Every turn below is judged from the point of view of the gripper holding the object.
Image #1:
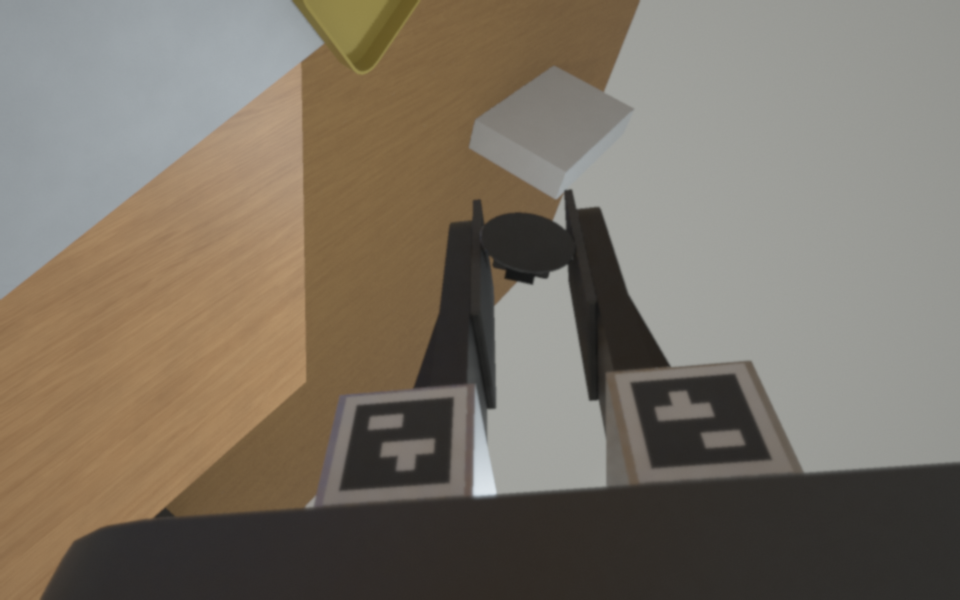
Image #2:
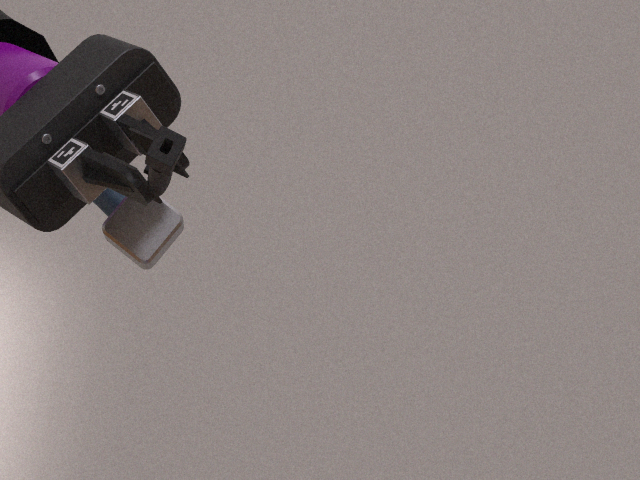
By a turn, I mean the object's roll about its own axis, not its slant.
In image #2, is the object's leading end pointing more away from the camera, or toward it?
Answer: toward
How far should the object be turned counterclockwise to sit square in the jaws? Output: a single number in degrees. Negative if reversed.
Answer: 18
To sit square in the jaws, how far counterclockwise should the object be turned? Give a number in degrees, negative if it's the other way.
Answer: 18
